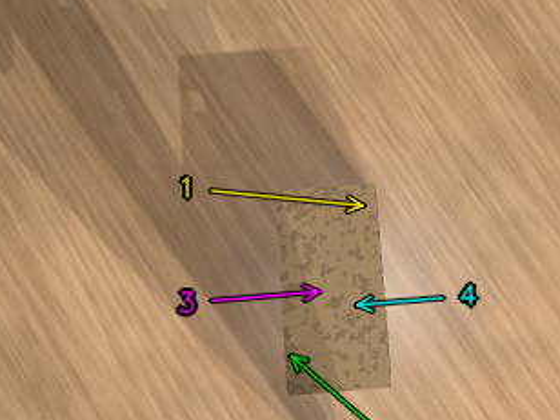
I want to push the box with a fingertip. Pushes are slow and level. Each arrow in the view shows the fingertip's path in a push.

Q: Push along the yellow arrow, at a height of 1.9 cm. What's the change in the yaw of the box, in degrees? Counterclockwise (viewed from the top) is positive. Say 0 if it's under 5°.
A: -44
